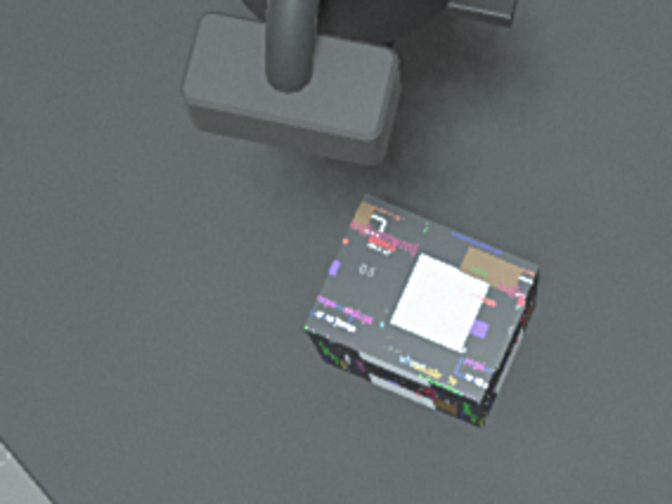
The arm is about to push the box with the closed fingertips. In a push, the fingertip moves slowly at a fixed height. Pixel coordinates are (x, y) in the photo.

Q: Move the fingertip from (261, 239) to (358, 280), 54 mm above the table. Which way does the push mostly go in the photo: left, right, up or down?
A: right

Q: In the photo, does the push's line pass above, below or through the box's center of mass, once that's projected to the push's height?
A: Through it

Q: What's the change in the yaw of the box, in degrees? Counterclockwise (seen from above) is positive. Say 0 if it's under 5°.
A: 0
